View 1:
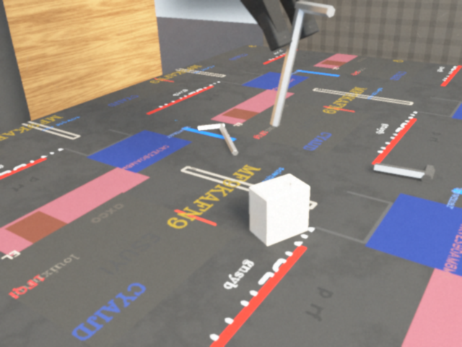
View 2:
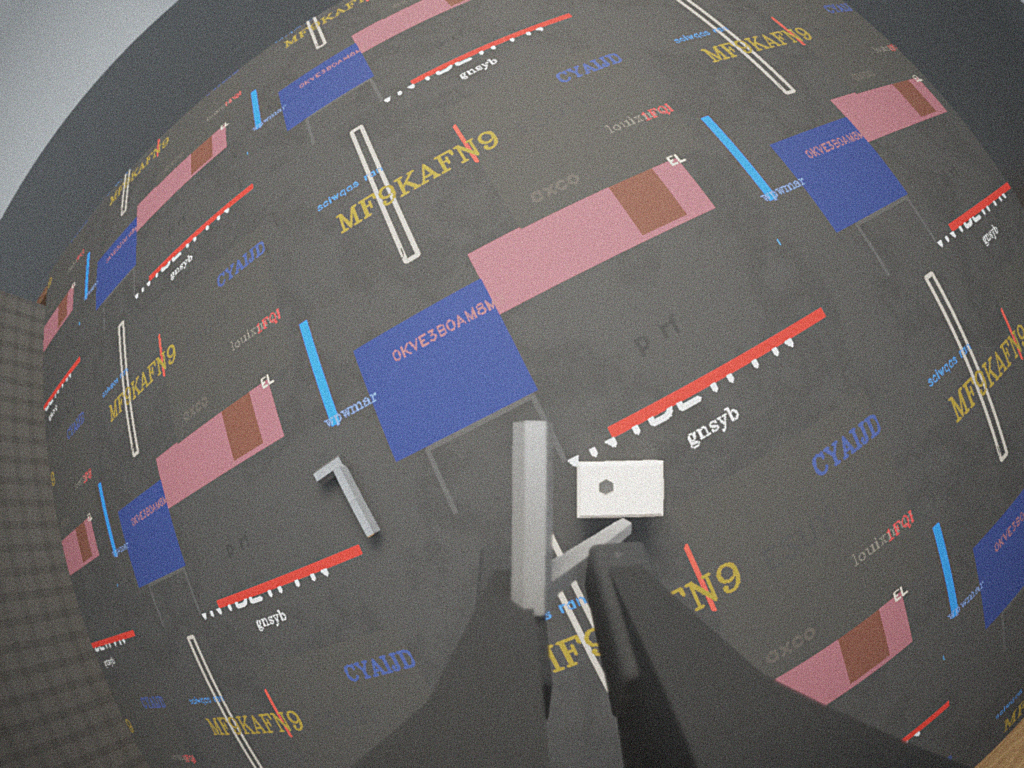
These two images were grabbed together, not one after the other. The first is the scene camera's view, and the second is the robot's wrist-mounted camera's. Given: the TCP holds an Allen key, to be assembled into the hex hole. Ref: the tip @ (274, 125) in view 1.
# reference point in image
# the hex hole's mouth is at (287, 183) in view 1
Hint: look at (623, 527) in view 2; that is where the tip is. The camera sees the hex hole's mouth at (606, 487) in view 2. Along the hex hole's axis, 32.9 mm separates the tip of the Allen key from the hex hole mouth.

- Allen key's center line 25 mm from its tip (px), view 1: (285, 79)
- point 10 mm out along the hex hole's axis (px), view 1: (287, 167)
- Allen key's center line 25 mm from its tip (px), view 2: (599, 544)
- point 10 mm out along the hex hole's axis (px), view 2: (607, 489)
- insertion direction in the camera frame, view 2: [0.19, 0.16, 0.97]
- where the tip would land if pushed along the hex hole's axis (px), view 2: (616, 512)
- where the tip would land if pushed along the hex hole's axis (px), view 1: (273, 179)
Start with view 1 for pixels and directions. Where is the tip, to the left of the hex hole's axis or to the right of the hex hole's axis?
left
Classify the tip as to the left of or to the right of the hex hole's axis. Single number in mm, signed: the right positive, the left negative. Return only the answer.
-7.6
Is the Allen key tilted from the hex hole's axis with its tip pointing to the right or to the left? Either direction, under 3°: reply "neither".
left
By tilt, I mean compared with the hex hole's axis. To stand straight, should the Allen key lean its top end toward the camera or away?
toward
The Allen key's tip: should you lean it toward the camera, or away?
away
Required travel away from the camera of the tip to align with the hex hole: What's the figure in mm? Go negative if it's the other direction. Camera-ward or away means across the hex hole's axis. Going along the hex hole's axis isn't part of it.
-4.5
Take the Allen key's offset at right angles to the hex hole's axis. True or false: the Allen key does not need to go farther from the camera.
True
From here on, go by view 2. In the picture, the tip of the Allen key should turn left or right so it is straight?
left
